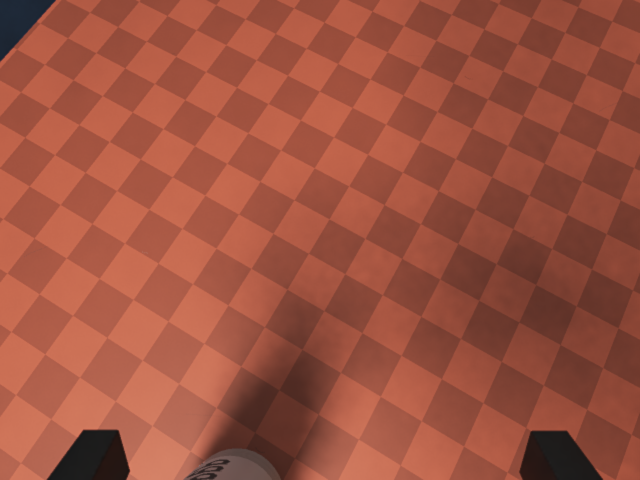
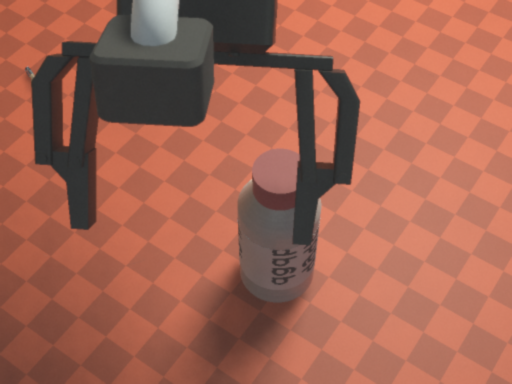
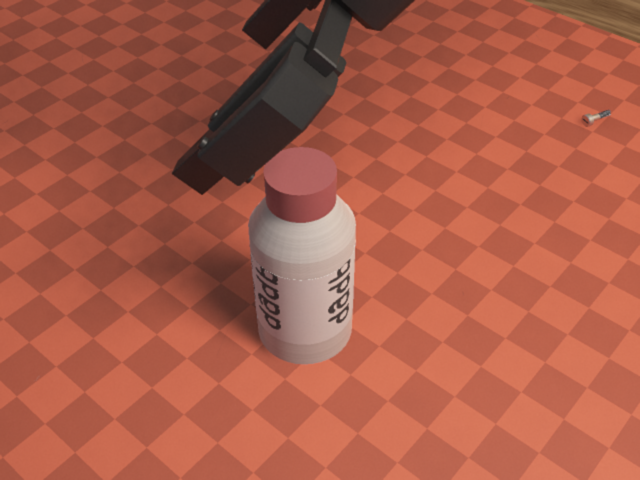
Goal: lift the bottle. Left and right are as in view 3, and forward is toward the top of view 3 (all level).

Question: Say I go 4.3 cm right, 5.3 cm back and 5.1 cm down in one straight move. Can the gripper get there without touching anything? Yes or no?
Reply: Yes
